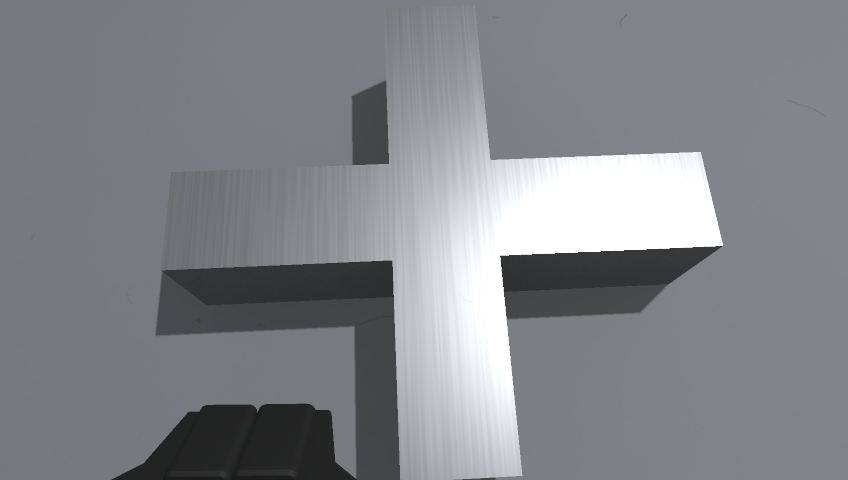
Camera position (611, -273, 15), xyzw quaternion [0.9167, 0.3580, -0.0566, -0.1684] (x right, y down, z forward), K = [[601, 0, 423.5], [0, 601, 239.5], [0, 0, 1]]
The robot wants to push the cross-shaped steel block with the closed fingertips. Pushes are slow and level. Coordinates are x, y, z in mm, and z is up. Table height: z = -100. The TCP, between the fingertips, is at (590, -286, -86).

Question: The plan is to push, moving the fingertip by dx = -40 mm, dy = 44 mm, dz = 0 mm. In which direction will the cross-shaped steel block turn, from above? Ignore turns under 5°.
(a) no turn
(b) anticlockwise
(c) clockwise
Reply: c
